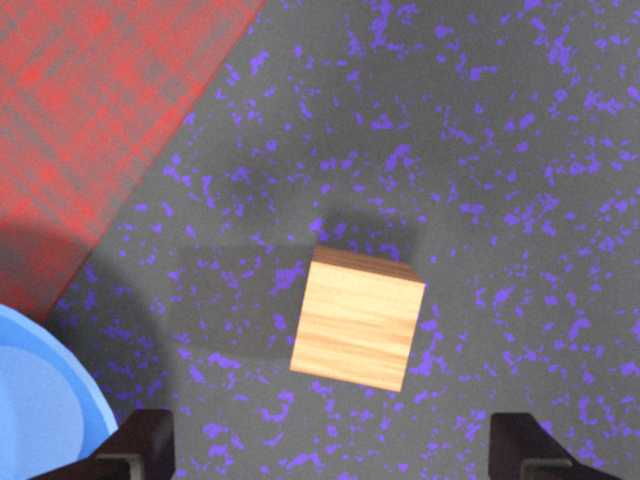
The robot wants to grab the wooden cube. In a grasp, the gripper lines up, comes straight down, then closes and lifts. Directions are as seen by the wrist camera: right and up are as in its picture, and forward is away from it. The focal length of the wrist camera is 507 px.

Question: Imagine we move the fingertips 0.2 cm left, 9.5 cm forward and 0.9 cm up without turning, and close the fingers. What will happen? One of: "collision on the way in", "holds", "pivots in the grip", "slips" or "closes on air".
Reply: holds
